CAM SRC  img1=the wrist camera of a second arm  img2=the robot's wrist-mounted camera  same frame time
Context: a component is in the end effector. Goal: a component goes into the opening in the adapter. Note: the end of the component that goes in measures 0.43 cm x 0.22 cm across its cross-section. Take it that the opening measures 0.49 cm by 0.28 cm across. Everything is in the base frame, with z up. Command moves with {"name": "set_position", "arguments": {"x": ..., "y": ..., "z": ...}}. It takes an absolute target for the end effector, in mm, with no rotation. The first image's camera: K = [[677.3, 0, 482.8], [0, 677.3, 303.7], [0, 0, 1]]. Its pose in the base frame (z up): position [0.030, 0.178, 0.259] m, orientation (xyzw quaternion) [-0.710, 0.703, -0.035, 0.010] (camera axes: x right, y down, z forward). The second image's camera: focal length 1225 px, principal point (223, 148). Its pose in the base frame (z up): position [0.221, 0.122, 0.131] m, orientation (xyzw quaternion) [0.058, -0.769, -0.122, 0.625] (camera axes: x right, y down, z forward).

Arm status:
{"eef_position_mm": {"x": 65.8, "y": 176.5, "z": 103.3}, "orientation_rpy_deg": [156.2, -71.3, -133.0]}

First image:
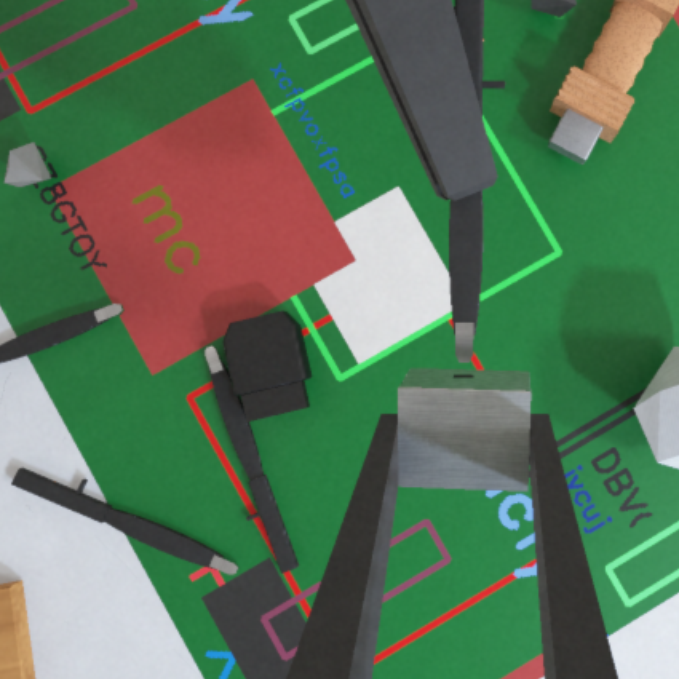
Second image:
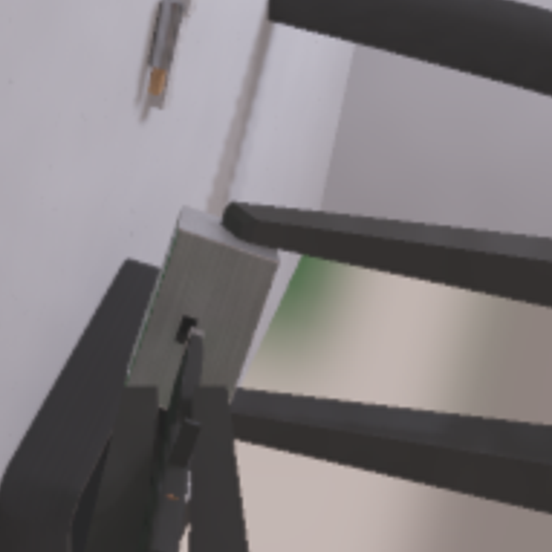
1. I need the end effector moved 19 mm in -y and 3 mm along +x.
{"name": "set_position", "arguments": {"x": 68.8, "y": 157.5, "z": 103.3}}
